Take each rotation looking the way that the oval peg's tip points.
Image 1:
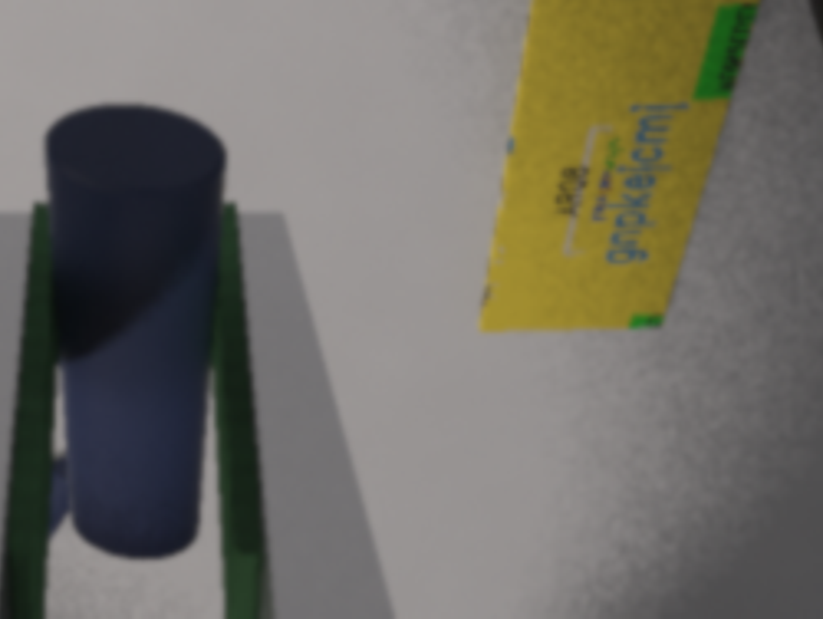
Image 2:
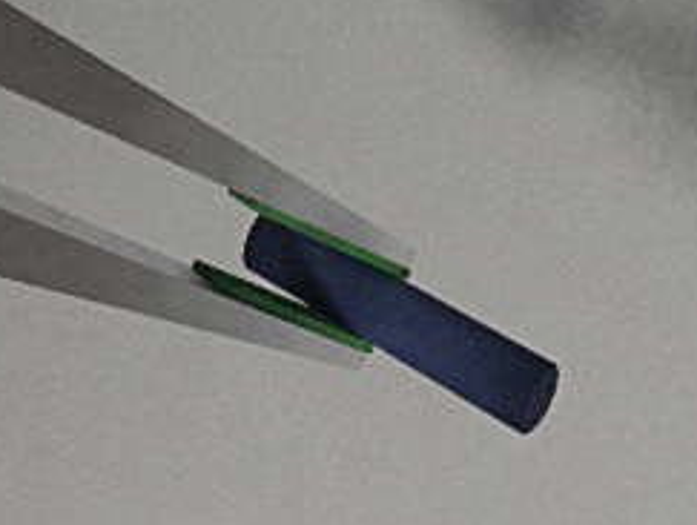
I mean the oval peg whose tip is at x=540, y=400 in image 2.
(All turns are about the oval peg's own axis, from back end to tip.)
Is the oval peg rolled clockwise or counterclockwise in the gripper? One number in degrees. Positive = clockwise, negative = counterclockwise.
7
